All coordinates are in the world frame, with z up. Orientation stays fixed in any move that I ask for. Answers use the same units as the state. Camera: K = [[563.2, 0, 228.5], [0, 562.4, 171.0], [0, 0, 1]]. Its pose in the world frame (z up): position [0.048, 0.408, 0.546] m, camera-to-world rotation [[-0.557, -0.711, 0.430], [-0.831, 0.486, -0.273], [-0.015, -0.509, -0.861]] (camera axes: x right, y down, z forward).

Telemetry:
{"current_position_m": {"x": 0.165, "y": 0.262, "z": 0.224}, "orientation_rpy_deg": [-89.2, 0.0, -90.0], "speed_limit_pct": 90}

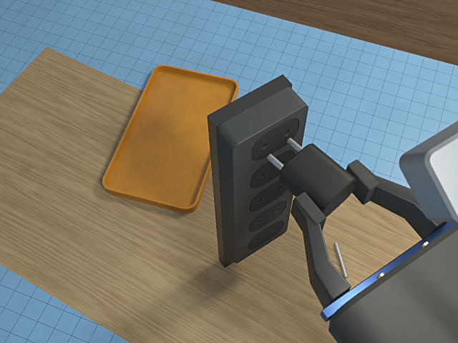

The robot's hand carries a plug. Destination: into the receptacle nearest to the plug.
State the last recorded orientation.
[-89.2, 0.0, -90.0]
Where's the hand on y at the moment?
0.262 m
